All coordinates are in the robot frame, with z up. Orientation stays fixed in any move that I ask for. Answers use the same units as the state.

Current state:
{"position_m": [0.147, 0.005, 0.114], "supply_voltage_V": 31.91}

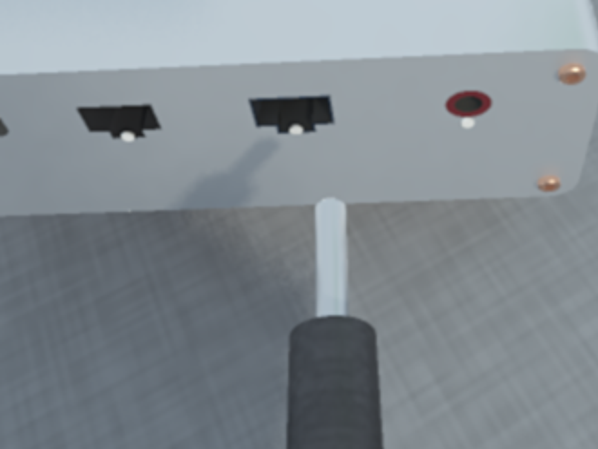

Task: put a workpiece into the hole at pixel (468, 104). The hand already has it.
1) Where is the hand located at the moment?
[0.147, 0.005, 0.114]
